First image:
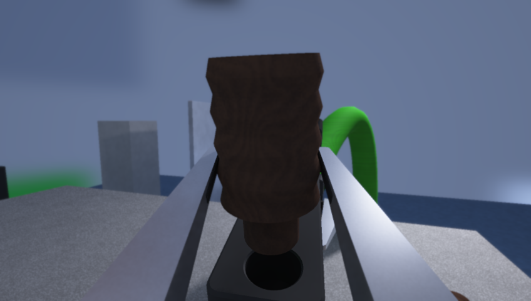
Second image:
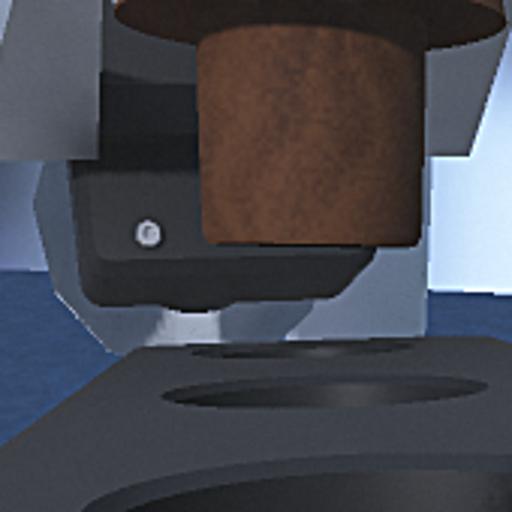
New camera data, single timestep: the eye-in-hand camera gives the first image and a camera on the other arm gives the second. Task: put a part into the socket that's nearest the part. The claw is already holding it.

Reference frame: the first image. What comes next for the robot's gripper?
Tilt the part's back end 2° right, pivoting on its tip. Shift the part 1 mm right and 6 mm towards the camera. Then guide it straight in.
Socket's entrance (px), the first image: (273, 264)
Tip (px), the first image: (271, 236)
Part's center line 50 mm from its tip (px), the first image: (268, 152)
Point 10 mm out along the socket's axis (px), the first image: (273, 250)
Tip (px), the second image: (312, 245)
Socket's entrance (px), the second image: (303, 349)
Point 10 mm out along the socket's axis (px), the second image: (299, 277)
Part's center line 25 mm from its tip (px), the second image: (311, 43)
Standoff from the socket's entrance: 14 mm
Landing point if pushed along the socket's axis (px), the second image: (316, 351)
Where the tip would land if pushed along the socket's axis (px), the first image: (271, 256)
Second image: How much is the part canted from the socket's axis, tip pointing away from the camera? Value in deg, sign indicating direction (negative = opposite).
0
